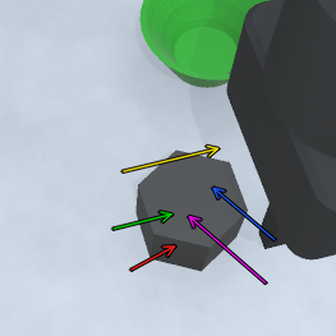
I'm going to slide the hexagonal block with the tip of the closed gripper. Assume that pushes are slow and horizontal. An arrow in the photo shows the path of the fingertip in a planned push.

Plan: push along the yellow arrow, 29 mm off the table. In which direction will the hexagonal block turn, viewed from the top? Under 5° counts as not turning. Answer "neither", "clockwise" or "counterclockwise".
clockwise

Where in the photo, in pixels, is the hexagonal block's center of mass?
(189, 211)
